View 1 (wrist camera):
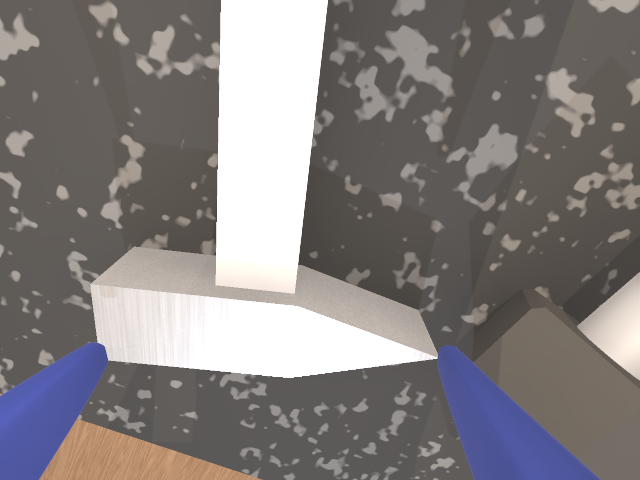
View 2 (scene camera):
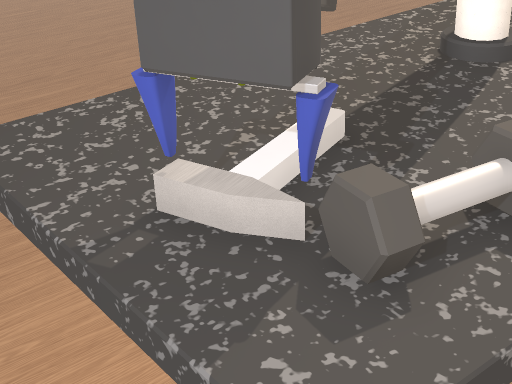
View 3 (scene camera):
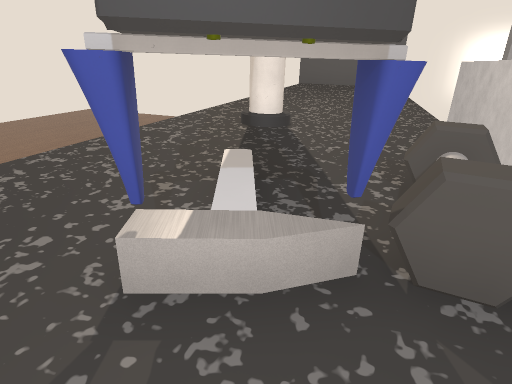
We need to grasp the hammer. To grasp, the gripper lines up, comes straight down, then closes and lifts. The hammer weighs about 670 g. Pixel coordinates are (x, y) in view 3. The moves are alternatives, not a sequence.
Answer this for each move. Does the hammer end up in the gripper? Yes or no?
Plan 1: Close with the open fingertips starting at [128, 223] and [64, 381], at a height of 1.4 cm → No
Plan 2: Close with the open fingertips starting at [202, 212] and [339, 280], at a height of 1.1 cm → No
